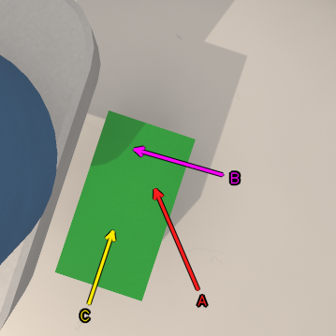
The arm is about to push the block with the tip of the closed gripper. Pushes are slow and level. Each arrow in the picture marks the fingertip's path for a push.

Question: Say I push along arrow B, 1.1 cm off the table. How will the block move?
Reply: It slides, and turns counterclockwise by about 30° (seen from above).
